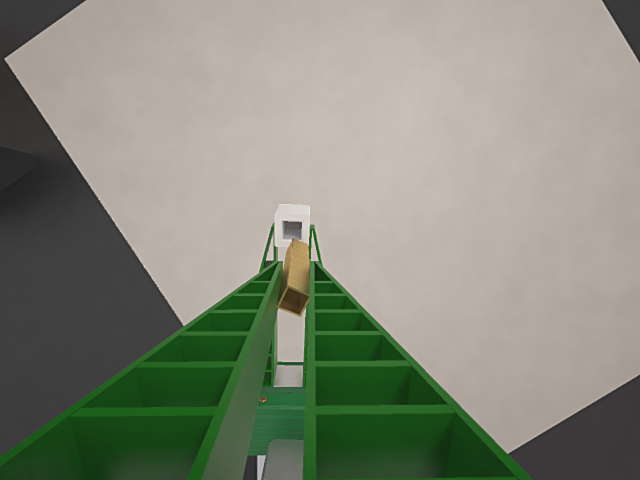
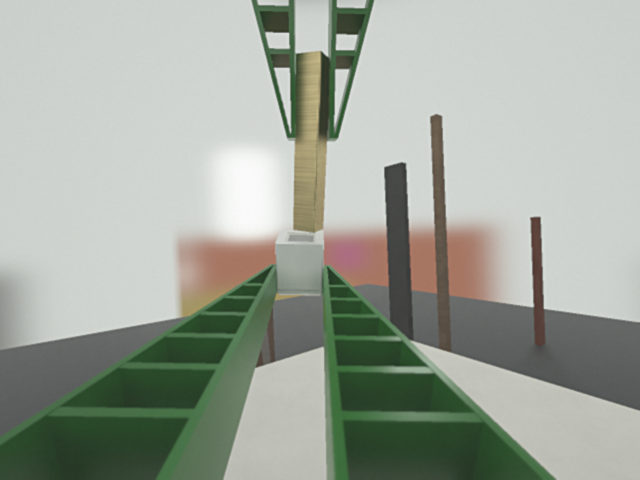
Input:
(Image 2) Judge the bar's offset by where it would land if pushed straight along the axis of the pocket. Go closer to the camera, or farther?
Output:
Farther.

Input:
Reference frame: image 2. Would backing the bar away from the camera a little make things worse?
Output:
No

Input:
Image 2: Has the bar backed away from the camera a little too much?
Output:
No

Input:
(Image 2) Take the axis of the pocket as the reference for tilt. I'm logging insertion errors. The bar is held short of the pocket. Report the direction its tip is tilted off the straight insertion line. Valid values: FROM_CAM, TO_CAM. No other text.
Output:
TO_CAM

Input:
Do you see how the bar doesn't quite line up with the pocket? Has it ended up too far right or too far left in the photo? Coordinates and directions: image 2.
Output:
It's ended up too far right.

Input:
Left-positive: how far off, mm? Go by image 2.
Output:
-3 mm

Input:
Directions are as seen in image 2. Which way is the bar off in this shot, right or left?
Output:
It's off to the right.
